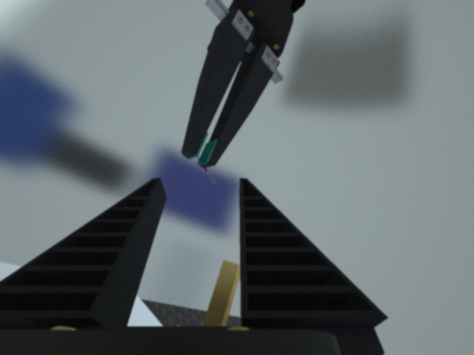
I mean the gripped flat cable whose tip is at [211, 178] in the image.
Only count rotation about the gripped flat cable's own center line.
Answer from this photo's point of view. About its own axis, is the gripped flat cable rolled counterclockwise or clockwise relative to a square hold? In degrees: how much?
clockwise, 23 deg
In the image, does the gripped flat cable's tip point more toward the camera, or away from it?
toward
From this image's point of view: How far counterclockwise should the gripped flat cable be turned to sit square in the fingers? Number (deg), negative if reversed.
23
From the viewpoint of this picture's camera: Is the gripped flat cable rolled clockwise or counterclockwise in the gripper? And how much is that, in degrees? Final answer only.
clockwise, 23 deg
